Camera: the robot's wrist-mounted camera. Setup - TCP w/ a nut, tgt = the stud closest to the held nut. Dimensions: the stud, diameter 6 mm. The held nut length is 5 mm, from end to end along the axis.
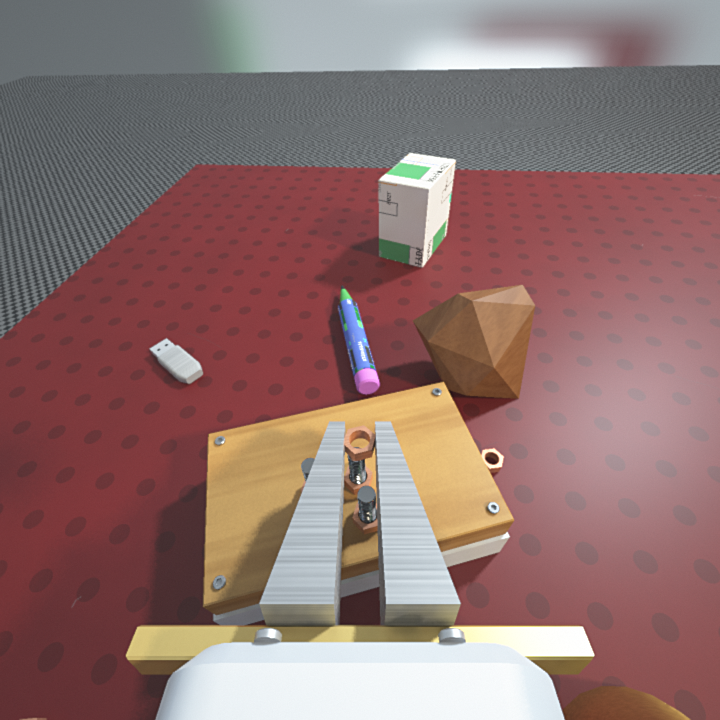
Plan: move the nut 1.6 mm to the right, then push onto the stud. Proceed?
Not yet. That move goes the wrong way. Shift the nut 1.6 mm to the left. Then slide it straight on.
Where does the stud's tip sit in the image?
(355, 453)
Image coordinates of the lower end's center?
(360, 447)
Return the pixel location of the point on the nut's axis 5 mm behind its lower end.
(359, 439)
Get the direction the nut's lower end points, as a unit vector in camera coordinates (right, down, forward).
[0.04, 0.68, 0.73]
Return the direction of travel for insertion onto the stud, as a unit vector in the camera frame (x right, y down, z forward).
[0.04, 0.68, 0.73]
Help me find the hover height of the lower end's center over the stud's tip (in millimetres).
4.0
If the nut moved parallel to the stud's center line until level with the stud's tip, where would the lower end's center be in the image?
(360, 453)
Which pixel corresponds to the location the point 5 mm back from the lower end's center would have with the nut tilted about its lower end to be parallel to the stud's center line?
(359, 439)
